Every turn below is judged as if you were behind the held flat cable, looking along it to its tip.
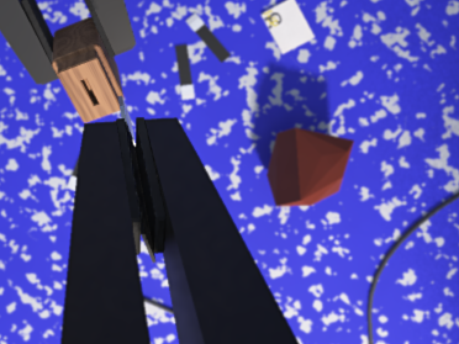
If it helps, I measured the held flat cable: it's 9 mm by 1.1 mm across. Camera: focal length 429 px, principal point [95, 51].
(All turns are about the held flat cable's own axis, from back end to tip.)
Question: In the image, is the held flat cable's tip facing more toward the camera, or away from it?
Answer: Away

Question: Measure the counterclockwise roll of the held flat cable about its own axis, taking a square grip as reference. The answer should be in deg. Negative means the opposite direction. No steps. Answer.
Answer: 15.1
